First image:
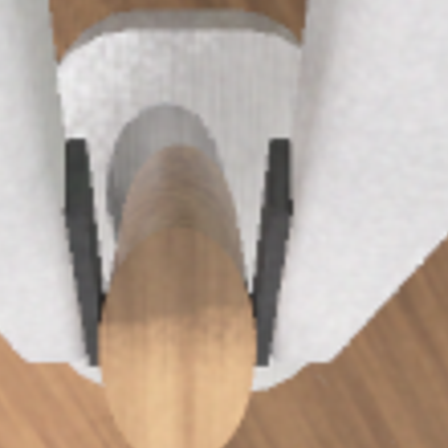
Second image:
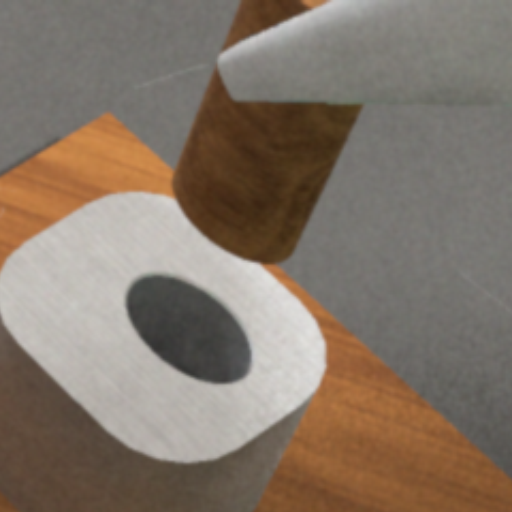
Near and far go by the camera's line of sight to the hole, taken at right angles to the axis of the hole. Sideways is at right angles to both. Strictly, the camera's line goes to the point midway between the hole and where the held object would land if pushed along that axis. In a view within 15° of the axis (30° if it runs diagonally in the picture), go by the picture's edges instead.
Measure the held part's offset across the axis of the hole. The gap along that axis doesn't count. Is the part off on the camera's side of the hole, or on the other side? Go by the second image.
the camera's side
